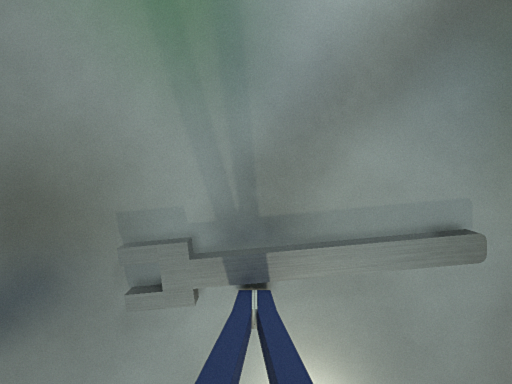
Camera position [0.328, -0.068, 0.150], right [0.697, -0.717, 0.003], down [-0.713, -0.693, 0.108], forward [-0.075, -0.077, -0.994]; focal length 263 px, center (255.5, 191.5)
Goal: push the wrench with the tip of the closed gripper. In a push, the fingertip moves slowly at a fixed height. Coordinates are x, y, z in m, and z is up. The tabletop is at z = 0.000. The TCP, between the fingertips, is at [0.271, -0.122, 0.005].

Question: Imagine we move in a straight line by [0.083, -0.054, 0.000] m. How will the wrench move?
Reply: It slides along with almost no turn.
